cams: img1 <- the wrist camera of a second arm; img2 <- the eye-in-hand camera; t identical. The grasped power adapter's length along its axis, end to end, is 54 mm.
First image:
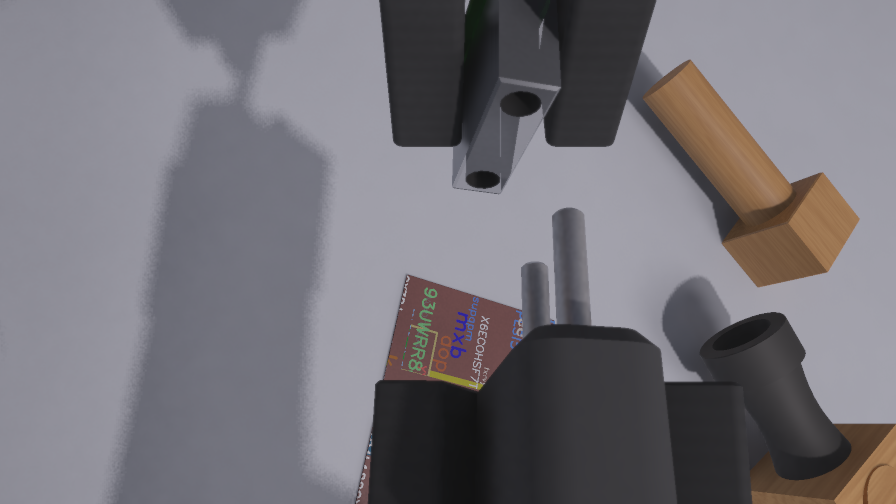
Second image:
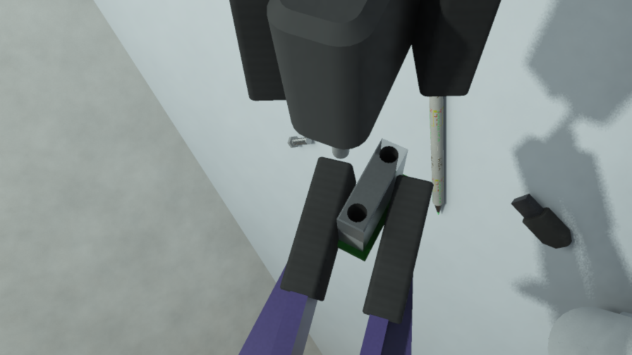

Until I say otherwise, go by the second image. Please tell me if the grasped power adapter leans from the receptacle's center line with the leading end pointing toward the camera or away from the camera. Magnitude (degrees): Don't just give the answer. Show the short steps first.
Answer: If it were straight, the grasped power adapter would be seen about 30° from end-on
It's seen about 32° from end-on
Its rear end leans 32 - 30 = 2° away from the camera, so its leading end points toward the camera
Answer: Toward, 2°

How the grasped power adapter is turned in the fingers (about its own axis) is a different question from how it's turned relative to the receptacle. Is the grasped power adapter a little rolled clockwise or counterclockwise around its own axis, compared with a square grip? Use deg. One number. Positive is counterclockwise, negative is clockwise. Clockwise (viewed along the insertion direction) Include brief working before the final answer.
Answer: Across its leading end, its midline runs from [347, 120] to [362, 125]
Square in the fingers, that would run from [347, 123] to [363, 122]
So it's rolled about 25° clockwise
Answer: -25

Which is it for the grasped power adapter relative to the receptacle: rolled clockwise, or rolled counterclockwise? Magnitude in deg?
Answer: Counterclockwise, 5°

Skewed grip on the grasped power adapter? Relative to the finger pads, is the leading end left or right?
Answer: Right

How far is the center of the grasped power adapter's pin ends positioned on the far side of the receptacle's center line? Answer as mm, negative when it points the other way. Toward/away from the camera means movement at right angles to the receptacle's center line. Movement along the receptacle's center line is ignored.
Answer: 13.1

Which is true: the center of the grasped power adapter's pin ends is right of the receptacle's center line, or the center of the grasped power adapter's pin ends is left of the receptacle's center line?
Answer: Left

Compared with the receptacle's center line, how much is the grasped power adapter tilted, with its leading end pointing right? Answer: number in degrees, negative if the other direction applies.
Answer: 0

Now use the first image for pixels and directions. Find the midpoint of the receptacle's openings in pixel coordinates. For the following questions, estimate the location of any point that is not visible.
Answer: [500, 145]

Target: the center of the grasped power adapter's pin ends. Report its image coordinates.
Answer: [549, 241]

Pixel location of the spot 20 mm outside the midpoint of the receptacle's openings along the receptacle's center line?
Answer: [500, 277]

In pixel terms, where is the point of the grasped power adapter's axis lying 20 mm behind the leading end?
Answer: [555, 374]

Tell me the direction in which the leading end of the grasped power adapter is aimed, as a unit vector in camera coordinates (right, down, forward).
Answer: [0.02, -0.92, 0.40]

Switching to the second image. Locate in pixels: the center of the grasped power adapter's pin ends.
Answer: [355, 122]

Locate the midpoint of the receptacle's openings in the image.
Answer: [373, 182]

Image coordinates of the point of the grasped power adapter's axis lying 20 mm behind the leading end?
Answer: [355, 75]

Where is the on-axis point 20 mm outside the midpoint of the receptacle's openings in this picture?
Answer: [376, 148]

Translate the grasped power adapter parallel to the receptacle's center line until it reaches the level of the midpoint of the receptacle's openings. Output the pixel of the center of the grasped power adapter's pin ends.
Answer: [355, 138]

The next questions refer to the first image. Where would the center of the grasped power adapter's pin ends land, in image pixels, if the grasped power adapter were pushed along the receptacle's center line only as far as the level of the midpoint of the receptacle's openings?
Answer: [547, 189]
